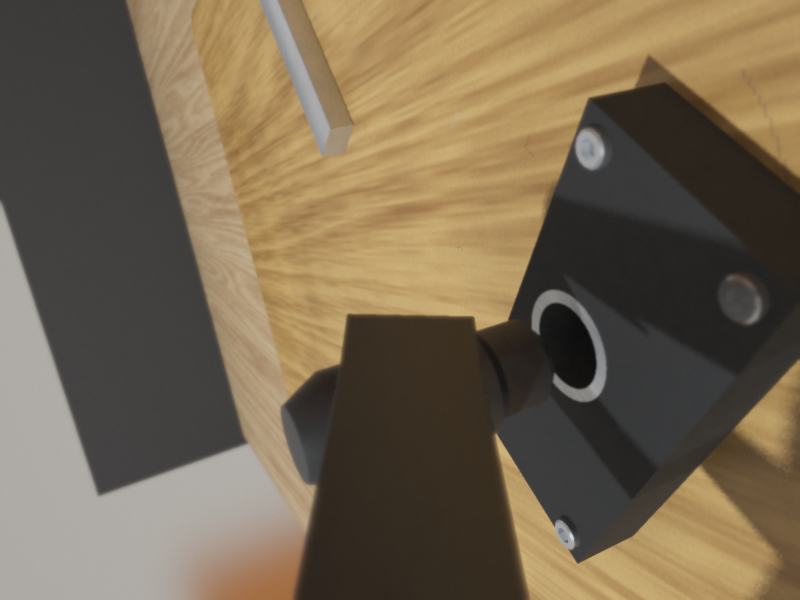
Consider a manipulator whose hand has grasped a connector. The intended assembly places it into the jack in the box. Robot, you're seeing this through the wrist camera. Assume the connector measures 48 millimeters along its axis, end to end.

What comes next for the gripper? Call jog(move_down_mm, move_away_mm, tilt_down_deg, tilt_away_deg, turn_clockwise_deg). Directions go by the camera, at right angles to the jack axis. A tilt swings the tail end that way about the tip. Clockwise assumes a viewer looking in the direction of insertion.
jog(-0.2, 0.0, 0, 0, 0)
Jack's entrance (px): [566, 346]
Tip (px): [535, 358]
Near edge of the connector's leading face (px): [550, 352]
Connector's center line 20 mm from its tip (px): [442, 391]
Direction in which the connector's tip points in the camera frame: [0.90, -0.27, 0.36]
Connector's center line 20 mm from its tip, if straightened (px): [442, 391]
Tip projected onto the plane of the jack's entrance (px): [566, 346]
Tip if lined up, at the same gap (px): [534, 357]
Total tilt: 0°
